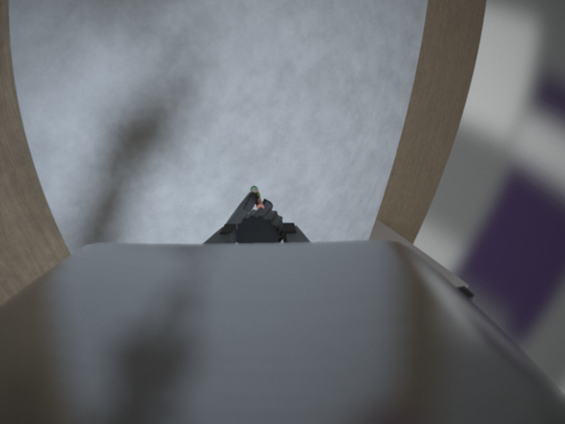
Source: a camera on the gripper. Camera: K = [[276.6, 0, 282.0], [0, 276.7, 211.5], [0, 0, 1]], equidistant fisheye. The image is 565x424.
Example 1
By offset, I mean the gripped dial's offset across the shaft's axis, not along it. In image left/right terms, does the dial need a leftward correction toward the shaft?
No
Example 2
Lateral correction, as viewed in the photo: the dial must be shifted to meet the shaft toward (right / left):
Right
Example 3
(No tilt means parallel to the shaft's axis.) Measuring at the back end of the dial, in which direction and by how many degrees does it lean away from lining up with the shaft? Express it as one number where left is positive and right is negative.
+19°
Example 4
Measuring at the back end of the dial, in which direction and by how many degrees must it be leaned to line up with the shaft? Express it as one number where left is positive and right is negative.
-19°
